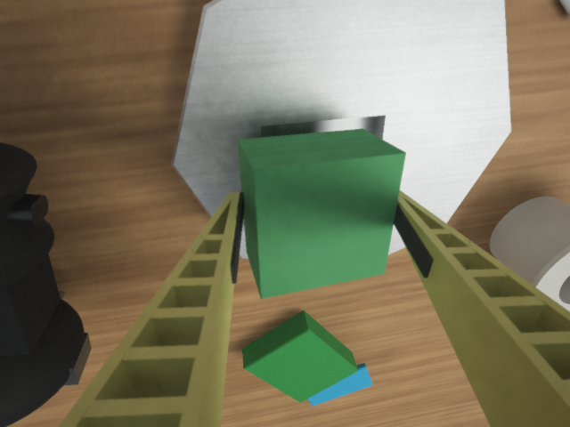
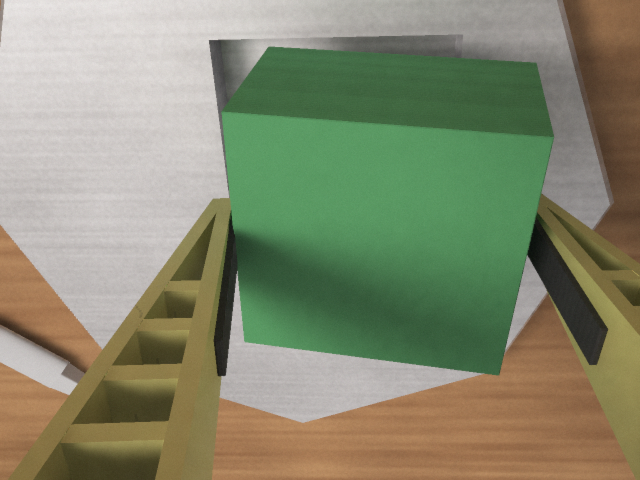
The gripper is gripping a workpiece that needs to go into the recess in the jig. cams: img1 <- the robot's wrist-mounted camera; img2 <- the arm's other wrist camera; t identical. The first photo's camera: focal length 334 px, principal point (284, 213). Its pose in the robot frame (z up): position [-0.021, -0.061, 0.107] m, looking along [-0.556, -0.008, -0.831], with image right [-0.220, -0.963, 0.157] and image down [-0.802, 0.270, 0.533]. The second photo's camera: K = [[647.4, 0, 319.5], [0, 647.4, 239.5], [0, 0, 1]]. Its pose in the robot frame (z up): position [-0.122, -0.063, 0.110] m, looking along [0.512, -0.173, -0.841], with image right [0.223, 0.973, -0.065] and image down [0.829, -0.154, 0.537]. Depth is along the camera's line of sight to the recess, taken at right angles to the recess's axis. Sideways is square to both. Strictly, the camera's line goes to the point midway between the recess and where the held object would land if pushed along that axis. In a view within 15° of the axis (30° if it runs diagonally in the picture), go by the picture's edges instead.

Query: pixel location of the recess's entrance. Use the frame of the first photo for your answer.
(322, 178)
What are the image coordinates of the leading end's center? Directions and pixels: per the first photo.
(301, 192)
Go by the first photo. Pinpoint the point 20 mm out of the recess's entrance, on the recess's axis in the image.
(340, 209)
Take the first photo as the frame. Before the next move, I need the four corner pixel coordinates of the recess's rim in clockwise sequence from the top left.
(260, 126), (385, 115), (372, 219), (268, 232)
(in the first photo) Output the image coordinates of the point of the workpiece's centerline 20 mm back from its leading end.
(325, 224)
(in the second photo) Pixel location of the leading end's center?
(390, 170)
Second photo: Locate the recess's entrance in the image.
(337, 153)
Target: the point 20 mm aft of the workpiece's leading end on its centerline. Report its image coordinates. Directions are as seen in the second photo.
(376, 243)
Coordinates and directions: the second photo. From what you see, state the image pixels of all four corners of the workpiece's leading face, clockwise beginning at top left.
(268, 46), (536, 62), (494, 276), (279, 253)
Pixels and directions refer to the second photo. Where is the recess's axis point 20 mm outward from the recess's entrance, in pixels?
(331, 212)
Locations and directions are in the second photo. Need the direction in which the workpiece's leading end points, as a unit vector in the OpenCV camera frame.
[0.18, -0.58, 0.80]
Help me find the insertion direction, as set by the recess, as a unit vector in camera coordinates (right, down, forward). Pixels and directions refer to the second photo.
[0.06, -0.54, 0.84]
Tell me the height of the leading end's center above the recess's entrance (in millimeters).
7 mm
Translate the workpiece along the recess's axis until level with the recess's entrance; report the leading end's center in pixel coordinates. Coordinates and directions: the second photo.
(389, 150)
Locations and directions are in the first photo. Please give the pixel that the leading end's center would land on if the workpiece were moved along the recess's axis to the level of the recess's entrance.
(297, 182)
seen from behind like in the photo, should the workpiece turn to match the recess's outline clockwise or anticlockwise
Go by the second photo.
anticlockwise
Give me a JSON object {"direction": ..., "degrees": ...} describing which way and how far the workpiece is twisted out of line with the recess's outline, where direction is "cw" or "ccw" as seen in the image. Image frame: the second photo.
{"direction": "cw", "degrees": 2}
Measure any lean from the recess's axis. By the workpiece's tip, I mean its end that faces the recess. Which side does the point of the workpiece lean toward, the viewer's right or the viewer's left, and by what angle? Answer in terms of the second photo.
The viewer's right, 7°
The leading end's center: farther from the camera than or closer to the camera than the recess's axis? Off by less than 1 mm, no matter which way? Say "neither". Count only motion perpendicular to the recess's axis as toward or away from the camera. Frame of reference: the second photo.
neither
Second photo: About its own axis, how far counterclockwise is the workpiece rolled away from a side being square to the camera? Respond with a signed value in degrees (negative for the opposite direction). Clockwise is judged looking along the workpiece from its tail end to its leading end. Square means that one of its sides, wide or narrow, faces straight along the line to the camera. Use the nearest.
6
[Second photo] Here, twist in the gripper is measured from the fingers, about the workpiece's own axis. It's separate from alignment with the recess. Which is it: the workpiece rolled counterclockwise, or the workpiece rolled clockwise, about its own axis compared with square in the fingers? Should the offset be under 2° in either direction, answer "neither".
neither
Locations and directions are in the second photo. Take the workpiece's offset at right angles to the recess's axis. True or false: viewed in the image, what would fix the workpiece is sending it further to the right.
False
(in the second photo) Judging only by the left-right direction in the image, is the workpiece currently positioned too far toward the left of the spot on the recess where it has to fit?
No
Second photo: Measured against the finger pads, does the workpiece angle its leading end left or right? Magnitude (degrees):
Right, 13°
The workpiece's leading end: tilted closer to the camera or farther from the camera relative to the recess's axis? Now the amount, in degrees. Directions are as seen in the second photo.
Closer, 3°
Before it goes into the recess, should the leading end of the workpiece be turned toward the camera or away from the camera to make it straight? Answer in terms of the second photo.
away
